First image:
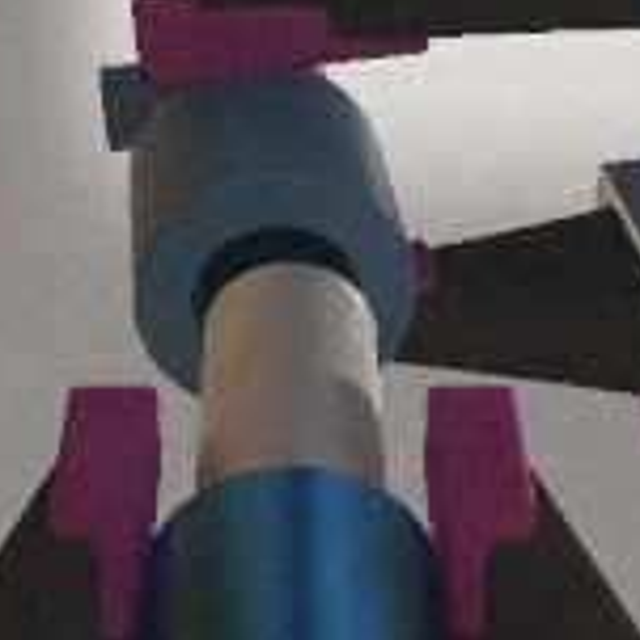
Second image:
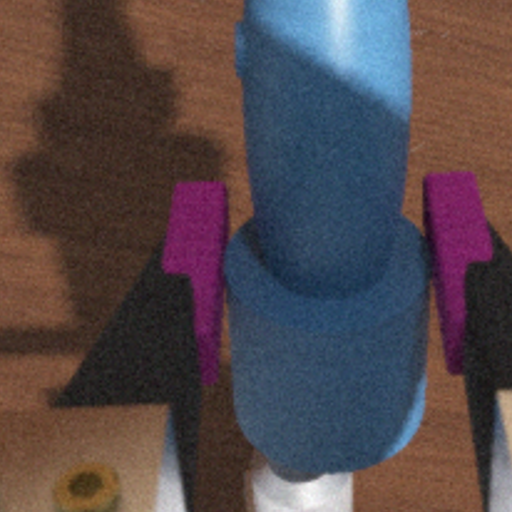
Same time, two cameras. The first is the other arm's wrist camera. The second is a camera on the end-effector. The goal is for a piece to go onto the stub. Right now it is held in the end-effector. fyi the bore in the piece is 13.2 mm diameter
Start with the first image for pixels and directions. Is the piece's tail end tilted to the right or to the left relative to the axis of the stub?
left
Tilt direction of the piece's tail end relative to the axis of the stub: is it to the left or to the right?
left
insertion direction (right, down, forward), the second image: [0.02, 0.80, 0.60]
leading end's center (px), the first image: (276, 300)
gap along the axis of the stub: 8.7 mm
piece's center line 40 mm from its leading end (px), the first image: (241, 87)
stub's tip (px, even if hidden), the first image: (289, 320)
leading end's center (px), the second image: (329, 397)
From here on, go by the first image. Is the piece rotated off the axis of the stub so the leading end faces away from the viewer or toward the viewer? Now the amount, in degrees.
toward, 1°
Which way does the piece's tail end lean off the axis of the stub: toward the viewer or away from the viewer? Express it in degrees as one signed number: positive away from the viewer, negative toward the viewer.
+1
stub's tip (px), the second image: (300, 453)
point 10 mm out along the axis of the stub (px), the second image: (297, 400)
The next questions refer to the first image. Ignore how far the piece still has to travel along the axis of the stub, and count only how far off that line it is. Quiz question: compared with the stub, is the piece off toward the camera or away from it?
Away from it
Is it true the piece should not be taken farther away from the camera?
Yes
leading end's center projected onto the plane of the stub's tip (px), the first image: (275, 362)
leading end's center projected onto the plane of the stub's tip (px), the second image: (330, 443)
